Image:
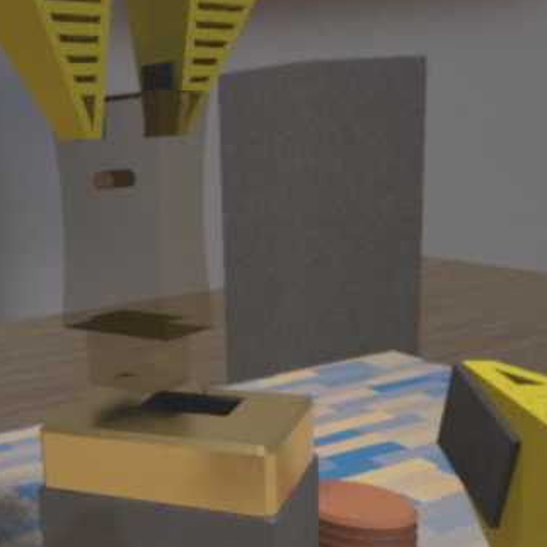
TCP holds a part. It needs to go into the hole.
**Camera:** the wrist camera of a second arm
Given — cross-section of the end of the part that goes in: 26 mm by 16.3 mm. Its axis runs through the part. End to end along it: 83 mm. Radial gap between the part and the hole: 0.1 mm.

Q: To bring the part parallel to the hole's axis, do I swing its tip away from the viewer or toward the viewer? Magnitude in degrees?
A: away, 2°

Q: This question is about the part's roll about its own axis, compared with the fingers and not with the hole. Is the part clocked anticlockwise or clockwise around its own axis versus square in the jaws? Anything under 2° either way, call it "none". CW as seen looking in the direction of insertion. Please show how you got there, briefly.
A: Across its tip, its midline runs from (108, 378) to (171, 389)
Square in the fingers, that would run from (114, 376) to (165, 391)
So it's rolled about 11° anticlockwise
=> anticlockwise

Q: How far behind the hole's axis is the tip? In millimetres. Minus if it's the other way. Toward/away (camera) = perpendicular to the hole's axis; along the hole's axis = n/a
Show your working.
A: Tip at (138, 383), hole at (191, 402)
Gap along the axis ≈ 4.4 mm
Pushed straight in, it lands at (139, 397)
Its miss has a component of 7.3 px away from the viewer
Scale that way ≈ 1.02 px/mm
Offset = 7.3 / 1.02 = 7.2 mm
=> 7.2

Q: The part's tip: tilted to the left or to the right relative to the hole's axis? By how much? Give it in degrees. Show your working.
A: Tip at (138, 383)
50 mm back along its center line: (131, 216)
If it were straight, that would be at (129, 216)
The difference has a component of 2.5 px to the right
At about 3.48 px/mm, that's 2.5 / 3.48 = 0.7 mm
Its top leans asin(0.7 / 50) = 1° that way, so its tip points to the left
=> left, 1°

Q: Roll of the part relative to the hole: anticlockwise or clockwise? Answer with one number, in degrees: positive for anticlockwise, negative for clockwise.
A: -16

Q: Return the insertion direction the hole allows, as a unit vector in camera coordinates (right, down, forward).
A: [0.07, 0.96, 0.26]

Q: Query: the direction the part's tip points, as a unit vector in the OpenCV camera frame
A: [0.05, 0.97, 0.23]
